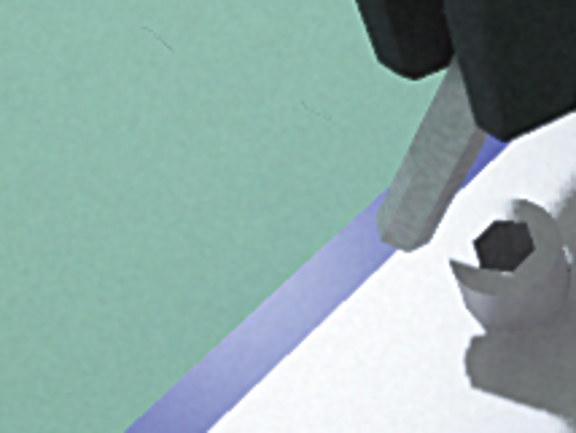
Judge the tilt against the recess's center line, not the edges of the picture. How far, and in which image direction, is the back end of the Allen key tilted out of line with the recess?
34° to the right
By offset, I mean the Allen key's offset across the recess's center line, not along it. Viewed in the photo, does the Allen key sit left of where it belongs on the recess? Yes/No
Yes
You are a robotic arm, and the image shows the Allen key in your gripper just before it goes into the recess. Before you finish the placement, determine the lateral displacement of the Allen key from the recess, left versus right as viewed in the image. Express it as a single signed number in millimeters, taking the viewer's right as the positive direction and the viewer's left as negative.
-9.7 mm
